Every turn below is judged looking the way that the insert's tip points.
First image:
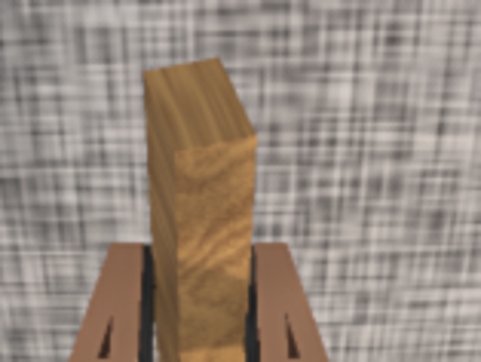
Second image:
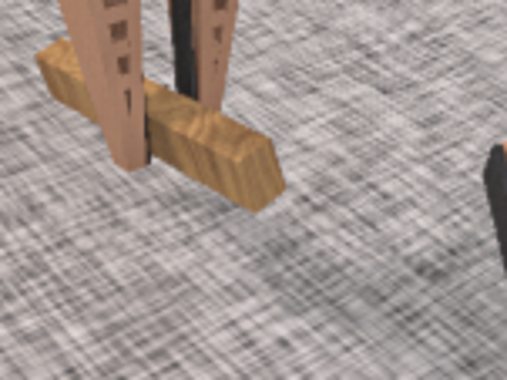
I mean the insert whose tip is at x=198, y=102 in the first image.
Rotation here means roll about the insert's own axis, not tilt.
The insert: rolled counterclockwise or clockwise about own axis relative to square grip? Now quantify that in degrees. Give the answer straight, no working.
clockwise, 17 deg
